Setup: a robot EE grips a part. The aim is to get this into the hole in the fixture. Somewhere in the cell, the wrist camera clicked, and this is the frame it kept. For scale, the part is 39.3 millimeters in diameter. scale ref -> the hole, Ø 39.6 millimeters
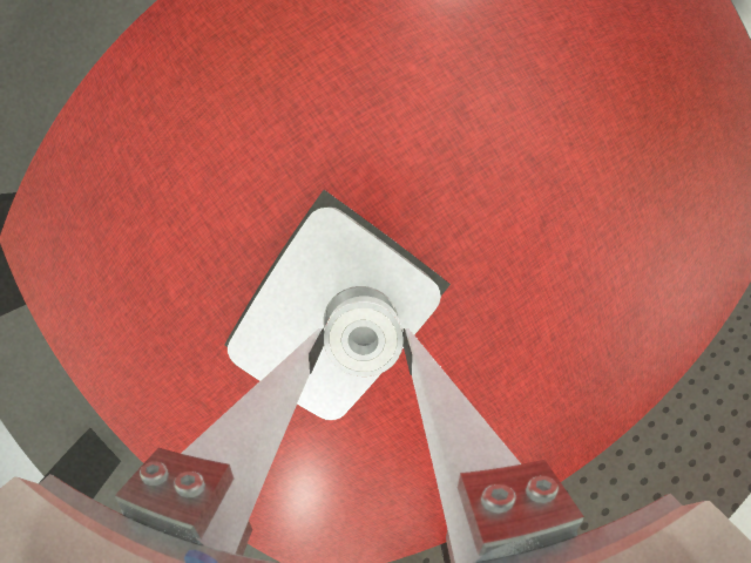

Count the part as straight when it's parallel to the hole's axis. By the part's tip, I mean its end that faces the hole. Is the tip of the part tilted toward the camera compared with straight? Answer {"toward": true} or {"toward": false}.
{"toward": false}

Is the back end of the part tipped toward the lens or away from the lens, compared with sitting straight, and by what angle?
Toward the lens, 6°

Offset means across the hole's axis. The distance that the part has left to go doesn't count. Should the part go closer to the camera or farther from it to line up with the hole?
Closer

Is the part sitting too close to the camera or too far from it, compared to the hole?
Too far

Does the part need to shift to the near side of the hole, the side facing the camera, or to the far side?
near

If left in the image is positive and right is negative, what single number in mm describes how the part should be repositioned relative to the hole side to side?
+1.8 mm
